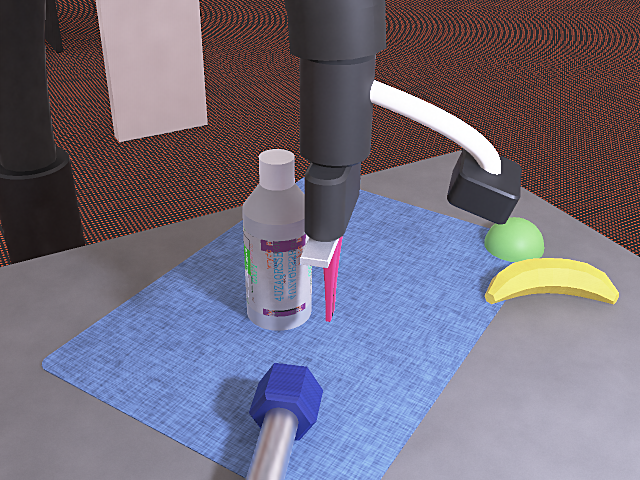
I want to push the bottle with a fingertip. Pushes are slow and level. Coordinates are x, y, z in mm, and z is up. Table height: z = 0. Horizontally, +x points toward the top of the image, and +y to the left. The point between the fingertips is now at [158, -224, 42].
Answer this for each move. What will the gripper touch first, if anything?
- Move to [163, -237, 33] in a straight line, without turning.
Nothing
